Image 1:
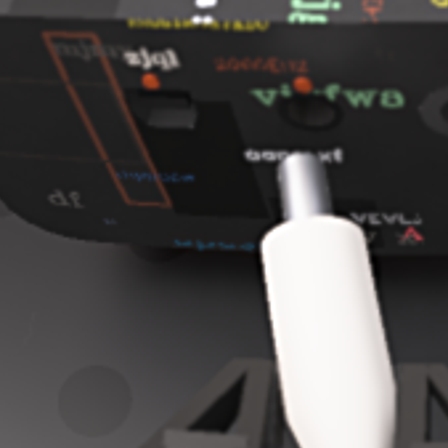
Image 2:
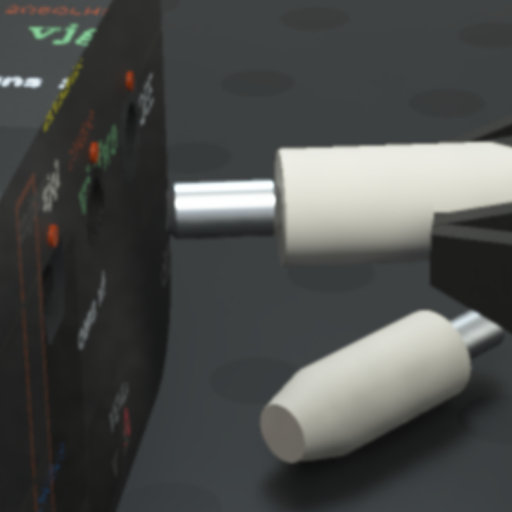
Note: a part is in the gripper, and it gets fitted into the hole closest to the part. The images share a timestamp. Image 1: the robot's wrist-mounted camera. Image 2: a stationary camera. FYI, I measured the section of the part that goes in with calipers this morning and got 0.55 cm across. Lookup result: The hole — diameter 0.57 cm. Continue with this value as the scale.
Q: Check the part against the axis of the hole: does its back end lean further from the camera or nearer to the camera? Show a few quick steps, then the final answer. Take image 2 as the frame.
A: If it were straight, the part would be seen about 80° from end-on
It's seen about 92° from end-on
Its back end leans 92 - 80 = 12° further from the camera, so its tip points nearer to the camera
So: Further
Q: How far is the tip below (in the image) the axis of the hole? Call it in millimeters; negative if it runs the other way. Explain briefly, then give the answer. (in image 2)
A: Tip at [166, 211], hole at [95, 206]
Gap along the axis ≈ 7.2 mm
Pushed straight in, it lands at [94, 208]
Its miss has a component of 2.6 px toward the bottom of the picture
Scale that way ≈ 10.27 px/mm
Offset = 2.6 / 10.27 = 0.3 mm
So: 0.3
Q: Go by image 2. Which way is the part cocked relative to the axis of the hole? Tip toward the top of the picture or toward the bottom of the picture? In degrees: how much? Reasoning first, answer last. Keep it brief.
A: Tip at [166, 211]
30 mm back along its center line: [476, 201]
If it were straight, that would be at [481, 225]
The difference has a component of 24.4 px toward the top of the picture
At about 10.5 px/mm, that's 24.4 / 10.5 = 2.3 mm
Its back end leans asin(2.3 / 30) = 4° that way, so its tip points toward the bottom of the picture
So: 4 degrees down
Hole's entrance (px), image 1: [310, 112]
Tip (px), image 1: [300, 161]
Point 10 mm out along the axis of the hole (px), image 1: [302, 182]
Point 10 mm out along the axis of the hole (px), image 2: [196, 210]
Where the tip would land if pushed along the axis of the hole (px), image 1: [306, 112]
